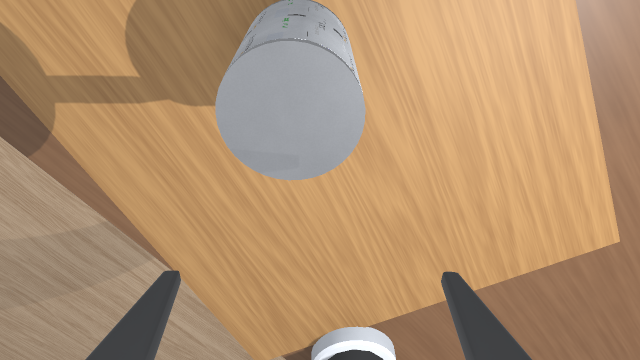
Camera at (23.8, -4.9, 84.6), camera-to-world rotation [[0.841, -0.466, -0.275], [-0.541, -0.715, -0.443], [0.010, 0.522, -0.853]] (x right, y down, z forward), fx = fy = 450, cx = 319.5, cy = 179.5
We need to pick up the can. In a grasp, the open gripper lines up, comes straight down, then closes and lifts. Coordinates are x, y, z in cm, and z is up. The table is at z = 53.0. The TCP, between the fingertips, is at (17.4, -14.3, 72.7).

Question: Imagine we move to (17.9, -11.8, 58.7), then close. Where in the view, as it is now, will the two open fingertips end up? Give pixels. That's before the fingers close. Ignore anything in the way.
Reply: (217, 80) and (375, 82)

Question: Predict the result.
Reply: It's held firmly, and lifts cleanly.
